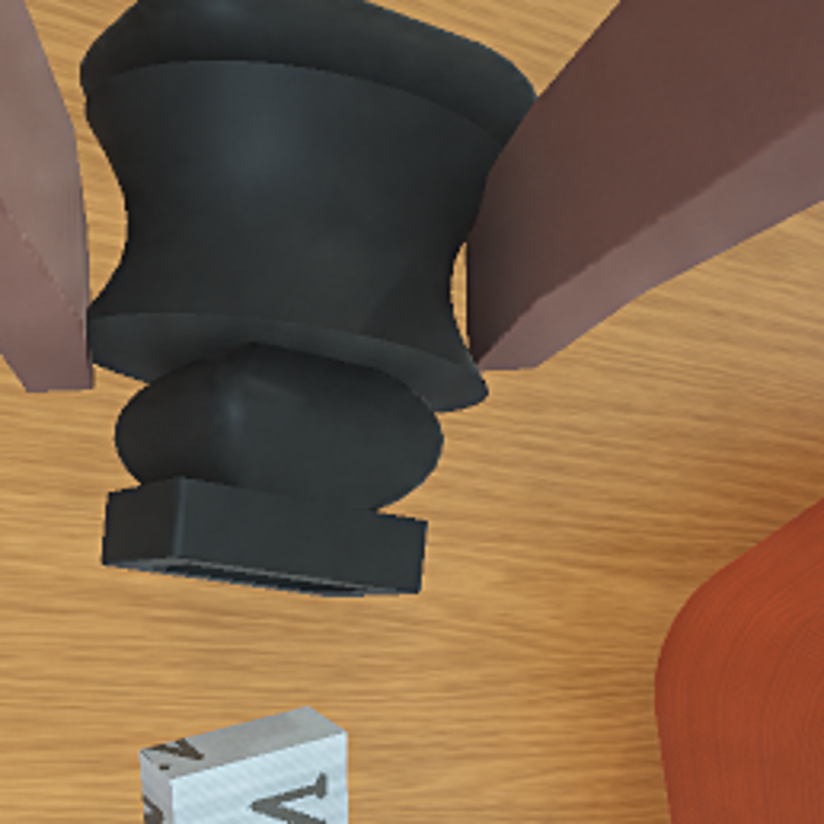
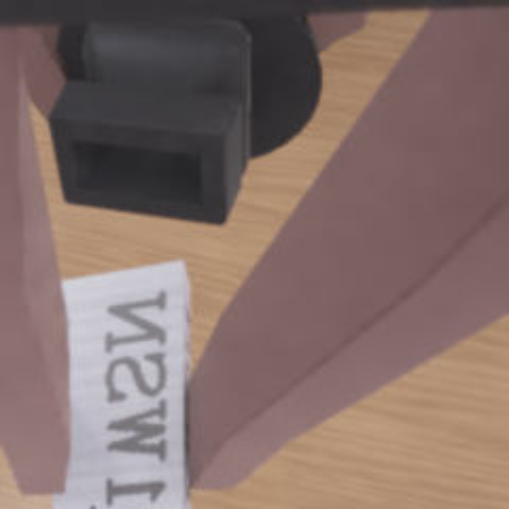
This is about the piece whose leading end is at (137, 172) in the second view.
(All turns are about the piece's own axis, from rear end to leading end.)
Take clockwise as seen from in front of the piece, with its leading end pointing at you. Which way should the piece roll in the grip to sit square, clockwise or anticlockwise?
Anticlockwise

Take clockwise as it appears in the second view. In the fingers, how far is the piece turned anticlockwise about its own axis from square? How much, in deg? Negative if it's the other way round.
-27

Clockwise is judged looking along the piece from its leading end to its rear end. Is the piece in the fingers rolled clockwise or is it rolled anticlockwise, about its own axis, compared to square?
Clockwise
